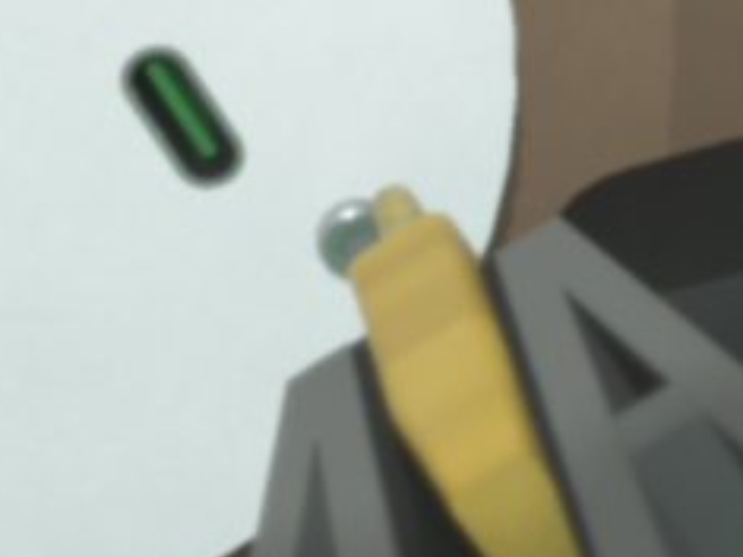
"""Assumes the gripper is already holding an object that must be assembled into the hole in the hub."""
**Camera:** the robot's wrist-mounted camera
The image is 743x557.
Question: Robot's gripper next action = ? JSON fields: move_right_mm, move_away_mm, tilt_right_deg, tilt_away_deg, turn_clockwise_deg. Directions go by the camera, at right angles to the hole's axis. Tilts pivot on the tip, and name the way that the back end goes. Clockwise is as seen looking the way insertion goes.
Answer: {"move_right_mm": -11.2, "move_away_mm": -9.2, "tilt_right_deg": -1, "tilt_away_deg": -1, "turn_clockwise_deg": 2}
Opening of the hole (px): [183, 117]
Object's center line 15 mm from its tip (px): [477, 395]
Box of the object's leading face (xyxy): [370, 182, 465, 292]
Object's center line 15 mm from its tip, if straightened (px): [469, 394]
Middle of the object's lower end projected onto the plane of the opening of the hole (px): [407, 205]
